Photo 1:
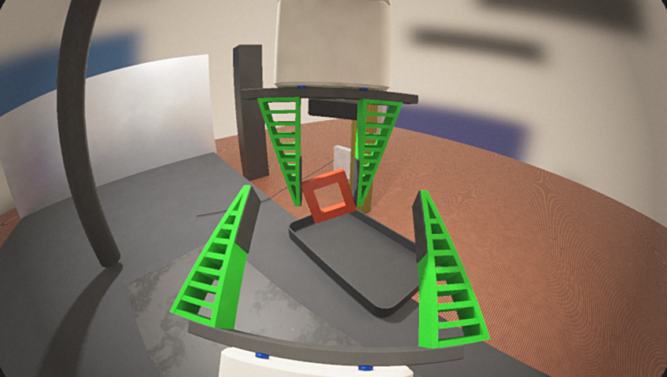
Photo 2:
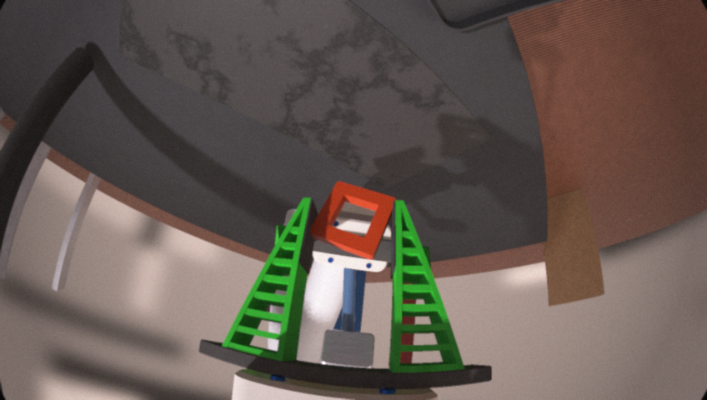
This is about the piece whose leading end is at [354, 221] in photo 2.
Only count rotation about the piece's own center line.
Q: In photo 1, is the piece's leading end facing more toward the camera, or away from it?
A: Toward

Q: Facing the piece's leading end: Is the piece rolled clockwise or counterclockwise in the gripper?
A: Counterclockwise
